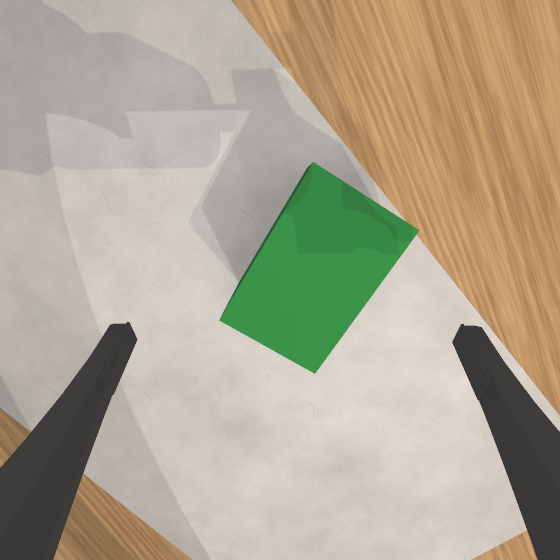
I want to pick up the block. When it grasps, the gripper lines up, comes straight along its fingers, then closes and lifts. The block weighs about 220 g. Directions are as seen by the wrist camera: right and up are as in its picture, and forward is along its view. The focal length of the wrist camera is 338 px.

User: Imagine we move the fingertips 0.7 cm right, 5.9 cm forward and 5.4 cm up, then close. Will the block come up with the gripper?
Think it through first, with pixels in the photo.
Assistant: Open fingertips: (196, 208) and (408, 207)
Their height above the table: 2.3 cm
Way in: clear.
The fingers overlap it by 4.2 cm from their tips.
Width at the pads: 6.5 cm
Once gripped, the pads press on it about 5° from head-on.
Weight: about 220 g
Center of mass: (310, 261)
The pads can hold that.
Answer: Yes

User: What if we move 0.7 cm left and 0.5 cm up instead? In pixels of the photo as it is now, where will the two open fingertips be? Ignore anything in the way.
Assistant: (112, 314) and (433, 316)

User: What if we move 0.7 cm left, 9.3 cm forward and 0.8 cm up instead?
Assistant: (187, 294) and (364, 295)

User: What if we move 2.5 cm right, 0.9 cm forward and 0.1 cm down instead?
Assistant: (213, 329) and (513, 332)

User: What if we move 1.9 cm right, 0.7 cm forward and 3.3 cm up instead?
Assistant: (194, 236) and (499, 235)
